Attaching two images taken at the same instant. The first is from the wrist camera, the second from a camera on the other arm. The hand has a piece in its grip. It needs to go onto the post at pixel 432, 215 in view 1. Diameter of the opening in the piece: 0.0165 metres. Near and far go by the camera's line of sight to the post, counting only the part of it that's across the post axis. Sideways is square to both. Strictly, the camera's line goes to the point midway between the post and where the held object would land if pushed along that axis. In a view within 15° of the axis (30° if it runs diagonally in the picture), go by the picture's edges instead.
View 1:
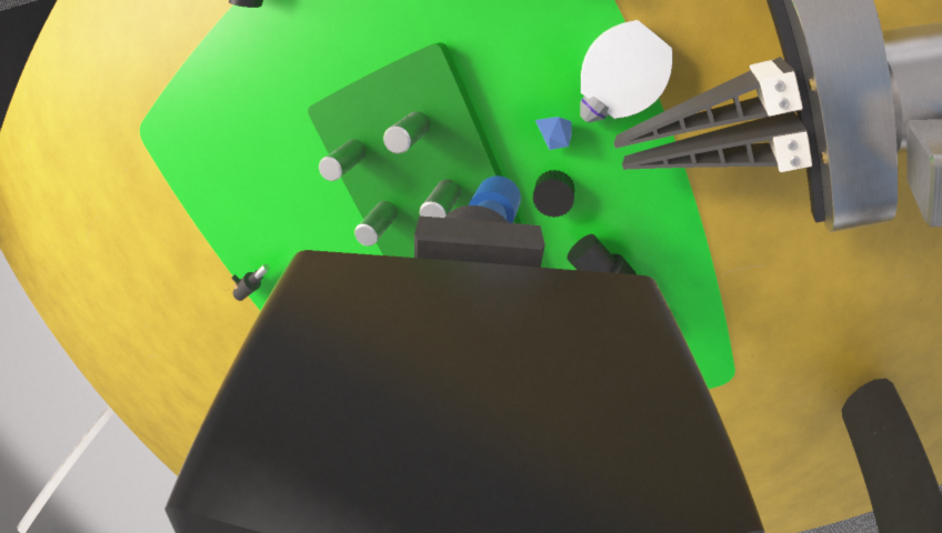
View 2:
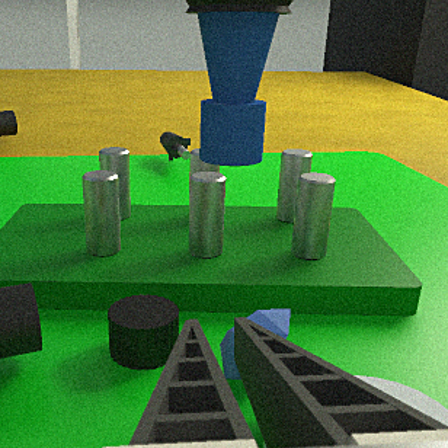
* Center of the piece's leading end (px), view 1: x=499, y=196
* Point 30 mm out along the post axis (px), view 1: x=413, y=242
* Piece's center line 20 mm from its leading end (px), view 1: x=490, y=214
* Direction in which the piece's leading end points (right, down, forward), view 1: [0.24, -0.54, 0.80]
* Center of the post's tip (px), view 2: x=207, y=175
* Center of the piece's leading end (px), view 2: x=230, y=159
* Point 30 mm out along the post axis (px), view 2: x=210, y=101
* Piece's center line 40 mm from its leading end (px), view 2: x=237, y=28
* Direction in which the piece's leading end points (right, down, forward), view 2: [-0.01, 0.92, 0.39]
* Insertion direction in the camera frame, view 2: [0.00, 0.91, 0.41]
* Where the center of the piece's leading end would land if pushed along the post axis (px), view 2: x=228, y=210
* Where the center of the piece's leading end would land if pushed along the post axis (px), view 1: x=504, y=182
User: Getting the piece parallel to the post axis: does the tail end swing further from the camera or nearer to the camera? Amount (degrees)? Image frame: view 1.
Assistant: Nearer, 1°
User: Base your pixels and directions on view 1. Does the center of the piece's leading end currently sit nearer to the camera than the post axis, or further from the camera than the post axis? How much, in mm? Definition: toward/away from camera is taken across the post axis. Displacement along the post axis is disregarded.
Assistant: Nearer, 39 mm
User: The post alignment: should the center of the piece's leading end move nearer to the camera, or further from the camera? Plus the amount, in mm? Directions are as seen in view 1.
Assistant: Further, 39 mm
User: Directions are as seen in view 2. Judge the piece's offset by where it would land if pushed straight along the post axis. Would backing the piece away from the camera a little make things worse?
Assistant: No
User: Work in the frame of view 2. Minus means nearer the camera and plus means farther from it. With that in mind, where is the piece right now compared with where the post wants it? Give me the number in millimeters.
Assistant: -45 mm
